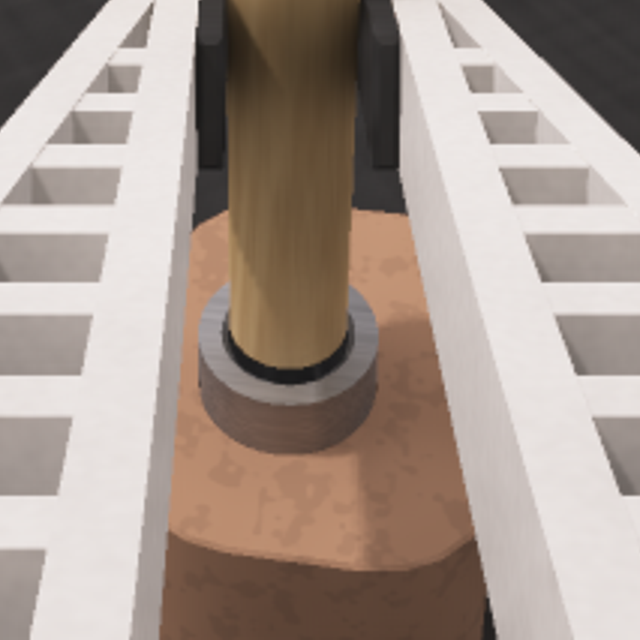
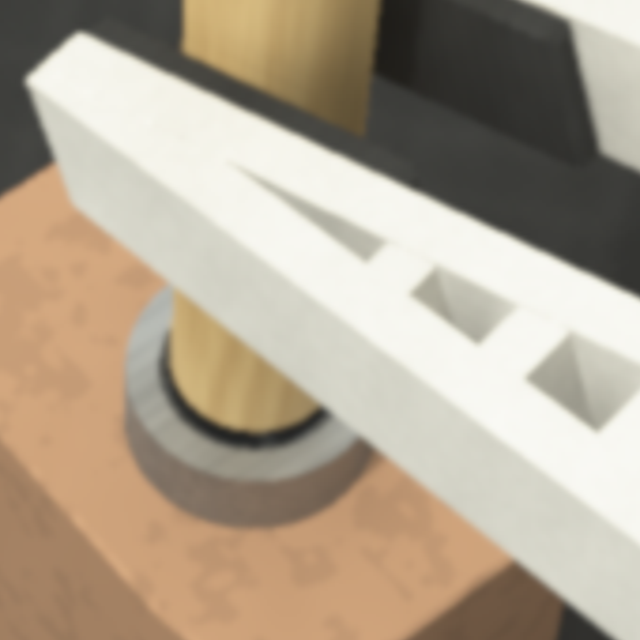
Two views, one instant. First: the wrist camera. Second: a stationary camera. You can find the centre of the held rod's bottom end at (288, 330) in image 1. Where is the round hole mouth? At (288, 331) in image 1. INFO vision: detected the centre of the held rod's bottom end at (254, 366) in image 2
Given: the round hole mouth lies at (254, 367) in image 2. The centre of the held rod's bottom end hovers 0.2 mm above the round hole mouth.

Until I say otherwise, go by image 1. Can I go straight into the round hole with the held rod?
Yes. It's lined up and straight, so guide it straight in.
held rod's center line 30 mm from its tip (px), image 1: (292, 68)
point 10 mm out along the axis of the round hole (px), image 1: (289, 250)
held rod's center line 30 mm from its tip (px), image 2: (274, 101)
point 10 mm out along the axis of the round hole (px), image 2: (259, 284)
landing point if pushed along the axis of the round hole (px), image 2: (254, 367)
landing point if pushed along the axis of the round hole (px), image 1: (288, 331)
